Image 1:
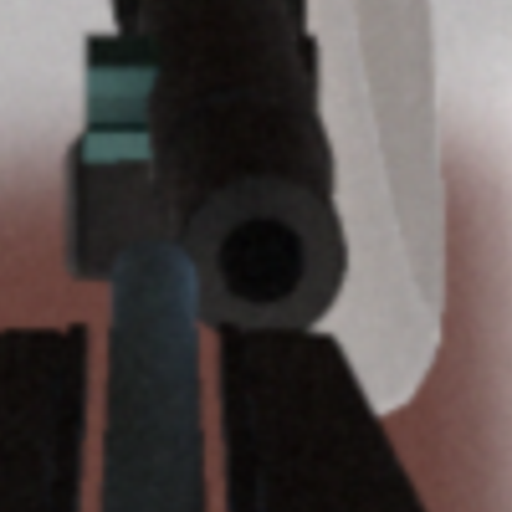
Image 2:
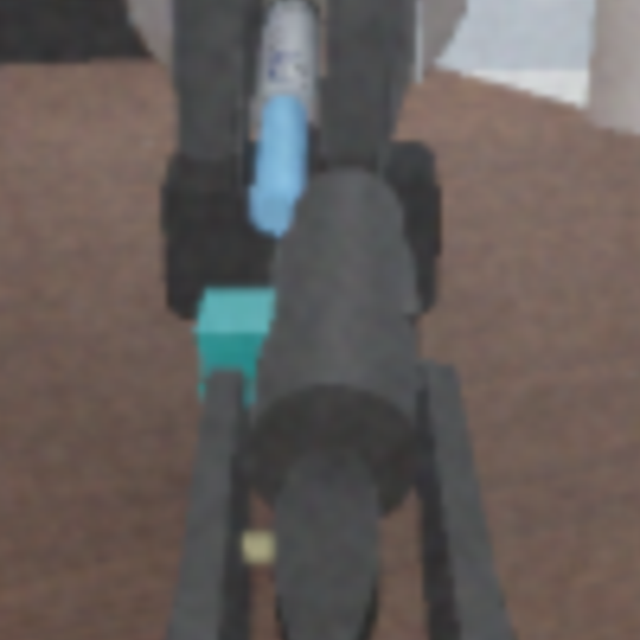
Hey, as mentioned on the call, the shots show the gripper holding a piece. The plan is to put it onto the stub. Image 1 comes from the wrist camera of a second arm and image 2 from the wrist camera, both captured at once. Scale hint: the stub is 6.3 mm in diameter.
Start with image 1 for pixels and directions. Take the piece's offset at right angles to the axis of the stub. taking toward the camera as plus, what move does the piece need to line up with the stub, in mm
+1 mm

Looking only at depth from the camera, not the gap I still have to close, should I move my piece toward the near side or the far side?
Toward the near side.

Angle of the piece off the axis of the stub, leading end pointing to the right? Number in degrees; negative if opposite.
2

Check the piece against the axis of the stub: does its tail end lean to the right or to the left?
left

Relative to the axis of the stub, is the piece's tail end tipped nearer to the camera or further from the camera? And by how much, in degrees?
1° nearer

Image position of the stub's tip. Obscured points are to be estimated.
(153, 275)

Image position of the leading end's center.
(261, 260)

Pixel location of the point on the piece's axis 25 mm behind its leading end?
(232, 120)

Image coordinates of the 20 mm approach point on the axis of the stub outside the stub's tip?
(153, 160)

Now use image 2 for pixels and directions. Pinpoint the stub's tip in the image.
(277, 213)

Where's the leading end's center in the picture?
(346, 219)

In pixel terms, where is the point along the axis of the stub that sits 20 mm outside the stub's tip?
(272, 286)

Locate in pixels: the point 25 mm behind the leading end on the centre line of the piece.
(340, 320)

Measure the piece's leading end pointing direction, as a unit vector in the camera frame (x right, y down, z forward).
[-0.09, -0.48, 0.87]

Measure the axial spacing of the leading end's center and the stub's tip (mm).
3

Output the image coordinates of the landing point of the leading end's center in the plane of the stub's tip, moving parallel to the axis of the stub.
(346, 210)

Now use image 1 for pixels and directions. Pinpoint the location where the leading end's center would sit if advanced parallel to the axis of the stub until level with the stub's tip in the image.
(264, 280)

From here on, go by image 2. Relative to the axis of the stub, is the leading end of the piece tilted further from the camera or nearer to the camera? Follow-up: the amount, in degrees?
1° nearer

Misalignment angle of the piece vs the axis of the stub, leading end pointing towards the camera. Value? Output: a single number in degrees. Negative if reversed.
1

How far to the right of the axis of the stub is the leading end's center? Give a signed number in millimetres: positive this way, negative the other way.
8

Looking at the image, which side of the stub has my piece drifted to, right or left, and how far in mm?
Right, 8 mm
